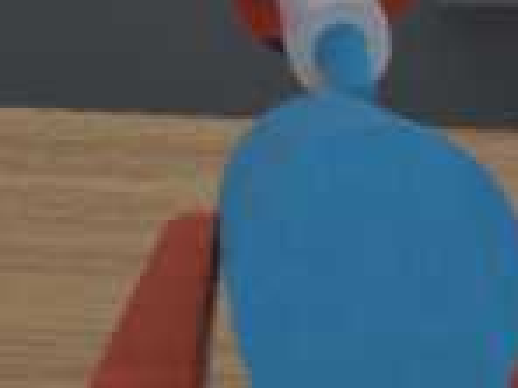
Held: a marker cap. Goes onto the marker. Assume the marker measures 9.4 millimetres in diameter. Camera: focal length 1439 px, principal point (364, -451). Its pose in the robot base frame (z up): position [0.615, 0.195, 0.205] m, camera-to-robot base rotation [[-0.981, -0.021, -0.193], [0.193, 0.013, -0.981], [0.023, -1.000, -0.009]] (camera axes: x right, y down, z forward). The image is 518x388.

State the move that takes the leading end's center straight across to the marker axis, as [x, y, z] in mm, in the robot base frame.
[-4.5, 0.2, 0.5]
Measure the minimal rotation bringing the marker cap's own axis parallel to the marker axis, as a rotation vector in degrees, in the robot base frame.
[-23, 1, 3]
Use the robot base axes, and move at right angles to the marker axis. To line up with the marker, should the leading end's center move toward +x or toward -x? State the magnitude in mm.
4.5 mm -x
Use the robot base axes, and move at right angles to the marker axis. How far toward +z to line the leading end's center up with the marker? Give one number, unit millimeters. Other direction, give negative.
0.5
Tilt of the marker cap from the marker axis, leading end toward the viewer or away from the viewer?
Away
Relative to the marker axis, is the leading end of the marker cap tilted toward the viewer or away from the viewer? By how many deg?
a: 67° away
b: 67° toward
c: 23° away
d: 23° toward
c
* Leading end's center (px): (324, 208)
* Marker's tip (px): (358, 102)
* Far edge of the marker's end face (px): (363, 119)
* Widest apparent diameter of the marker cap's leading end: 236 px
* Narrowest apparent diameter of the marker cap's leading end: 214 px
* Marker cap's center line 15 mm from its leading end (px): (349, 241)
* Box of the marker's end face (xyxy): [340, 85, 376, 120]
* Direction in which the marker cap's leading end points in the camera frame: [-0.12, 0.31, 0.94]
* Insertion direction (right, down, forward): [-0.16, -0.09, 0.98]
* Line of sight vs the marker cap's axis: 9°
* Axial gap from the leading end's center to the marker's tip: 13.5 mm
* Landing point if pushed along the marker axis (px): (300, 111)
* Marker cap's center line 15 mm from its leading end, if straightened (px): (360, 353)
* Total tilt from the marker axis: 23°
